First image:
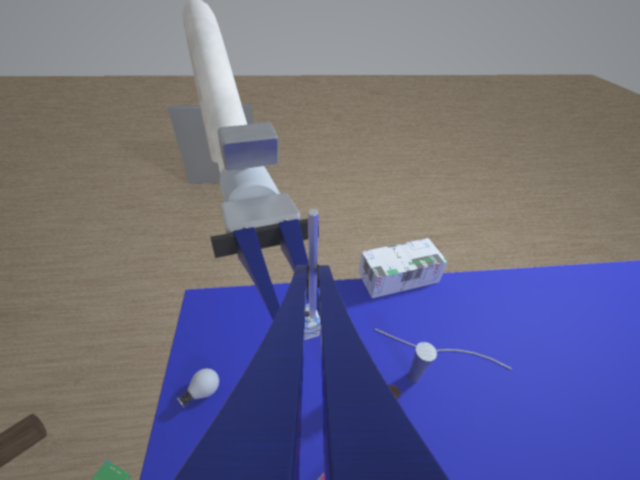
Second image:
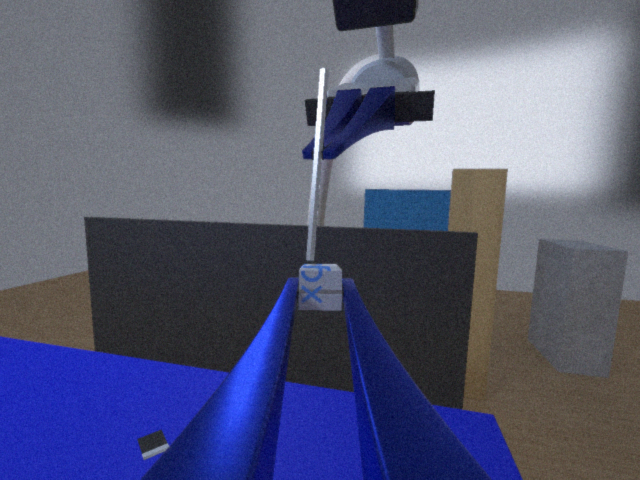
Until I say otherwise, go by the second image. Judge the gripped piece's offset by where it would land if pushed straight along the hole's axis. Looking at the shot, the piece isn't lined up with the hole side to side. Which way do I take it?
Right
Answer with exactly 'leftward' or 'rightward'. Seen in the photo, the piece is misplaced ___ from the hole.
leftward
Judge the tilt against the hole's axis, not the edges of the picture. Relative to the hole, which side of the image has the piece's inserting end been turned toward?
Left
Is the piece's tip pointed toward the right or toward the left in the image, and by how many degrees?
Toward the left, 4°
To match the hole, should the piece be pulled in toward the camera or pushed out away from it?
Pulled in
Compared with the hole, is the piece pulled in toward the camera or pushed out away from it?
Pushed out
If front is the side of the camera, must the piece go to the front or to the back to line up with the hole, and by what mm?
To the front, 3.2 mm.
